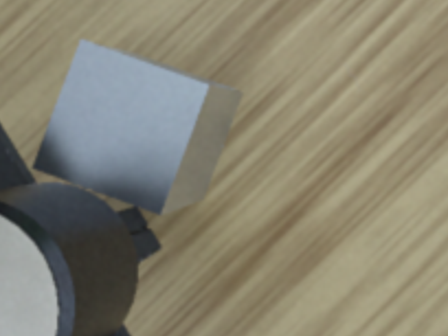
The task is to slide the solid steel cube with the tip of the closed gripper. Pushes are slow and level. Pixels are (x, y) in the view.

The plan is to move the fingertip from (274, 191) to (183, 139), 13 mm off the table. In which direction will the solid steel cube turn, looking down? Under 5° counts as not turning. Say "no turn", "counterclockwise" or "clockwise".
no turn
